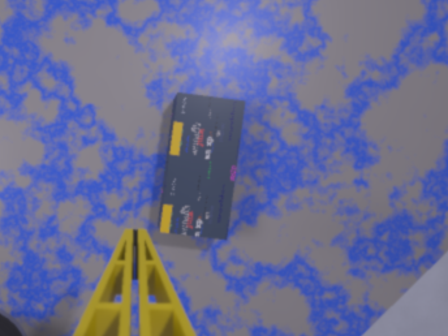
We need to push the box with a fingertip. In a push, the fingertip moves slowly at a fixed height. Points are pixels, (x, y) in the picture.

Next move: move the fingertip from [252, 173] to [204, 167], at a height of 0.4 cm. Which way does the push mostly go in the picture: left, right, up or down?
left

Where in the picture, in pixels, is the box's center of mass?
[199, 166]

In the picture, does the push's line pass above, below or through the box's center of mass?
Through it

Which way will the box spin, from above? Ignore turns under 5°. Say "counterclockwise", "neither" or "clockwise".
neither
